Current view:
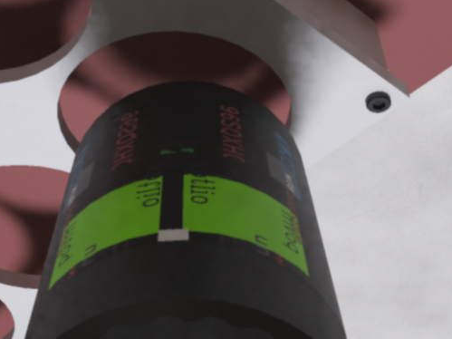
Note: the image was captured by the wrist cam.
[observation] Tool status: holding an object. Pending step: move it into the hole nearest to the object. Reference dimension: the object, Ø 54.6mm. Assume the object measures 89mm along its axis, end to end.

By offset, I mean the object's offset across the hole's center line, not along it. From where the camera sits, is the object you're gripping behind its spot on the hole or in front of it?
Behind

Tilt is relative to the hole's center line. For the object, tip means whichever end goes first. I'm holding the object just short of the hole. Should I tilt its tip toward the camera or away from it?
Toward the camera.

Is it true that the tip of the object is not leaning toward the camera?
Yes

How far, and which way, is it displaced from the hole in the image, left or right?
4 mm right

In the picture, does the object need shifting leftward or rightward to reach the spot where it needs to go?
It needs shifting leftward.
